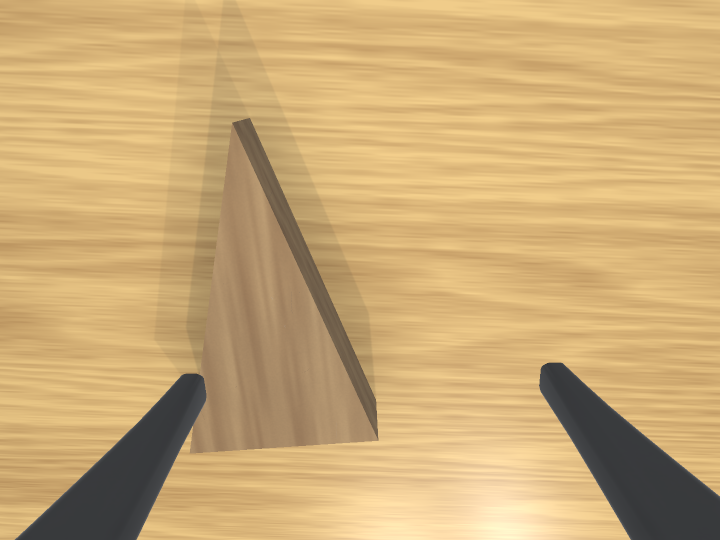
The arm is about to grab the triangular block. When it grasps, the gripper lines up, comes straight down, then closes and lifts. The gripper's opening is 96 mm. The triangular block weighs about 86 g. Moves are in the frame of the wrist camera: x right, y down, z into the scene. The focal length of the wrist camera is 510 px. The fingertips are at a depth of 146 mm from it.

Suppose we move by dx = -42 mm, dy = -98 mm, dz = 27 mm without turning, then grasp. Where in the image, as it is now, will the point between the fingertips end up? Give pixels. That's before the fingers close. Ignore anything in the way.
(246, 75)

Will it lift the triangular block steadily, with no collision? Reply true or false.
false

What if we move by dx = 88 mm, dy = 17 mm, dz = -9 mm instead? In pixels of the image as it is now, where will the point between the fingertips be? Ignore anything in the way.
(698, 452)

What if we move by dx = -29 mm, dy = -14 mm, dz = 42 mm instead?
(290, 317)

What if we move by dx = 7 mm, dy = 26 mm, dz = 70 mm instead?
(385, 406)
